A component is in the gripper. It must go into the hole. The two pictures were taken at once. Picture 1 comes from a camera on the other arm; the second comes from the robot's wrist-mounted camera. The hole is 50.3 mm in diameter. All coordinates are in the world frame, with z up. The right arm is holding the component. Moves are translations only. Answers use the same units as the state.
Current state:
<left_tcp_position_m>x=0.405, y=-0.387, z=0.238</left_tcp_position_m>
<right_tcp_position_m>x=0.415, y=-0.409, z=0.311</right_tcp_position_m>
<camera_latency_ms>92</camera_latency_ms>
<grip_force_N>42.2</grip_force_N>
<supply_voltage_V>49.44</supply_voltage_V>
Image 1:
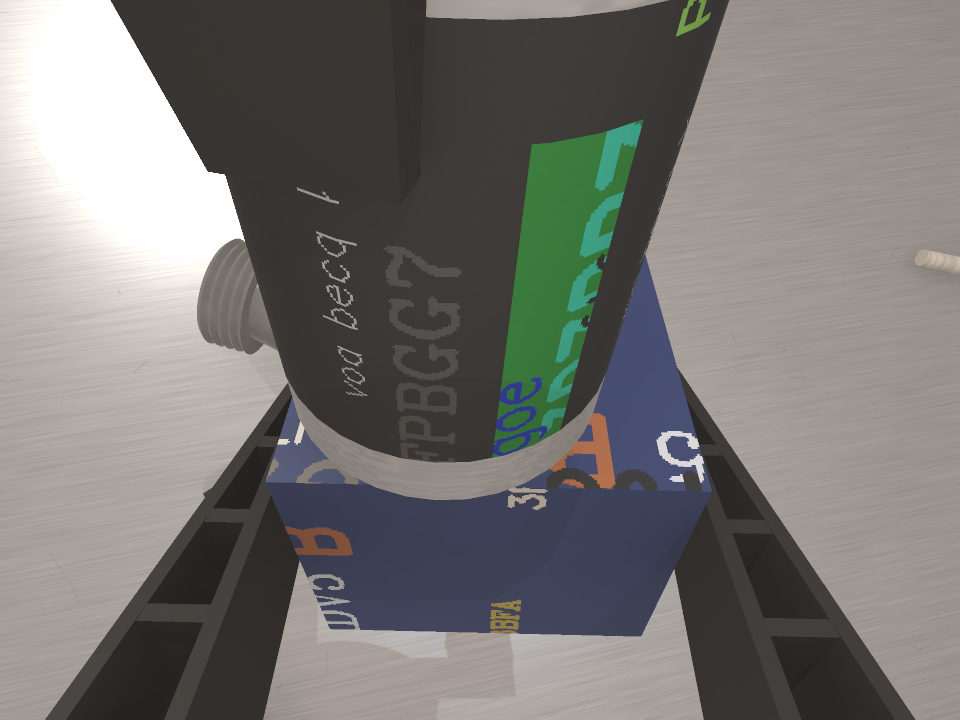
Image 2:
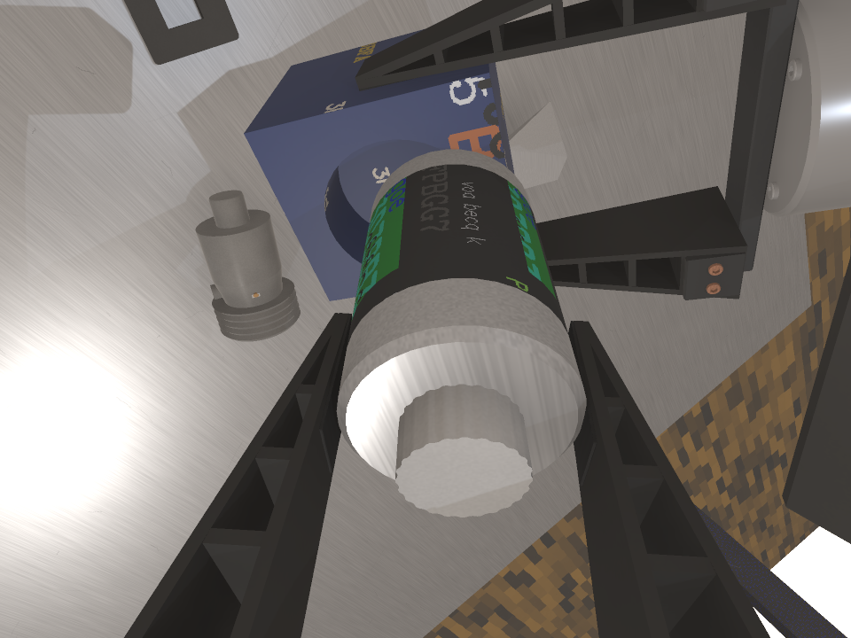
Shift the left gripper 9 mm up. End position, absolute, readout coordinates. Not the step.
x=0.405, y=-0.387, z=0.247
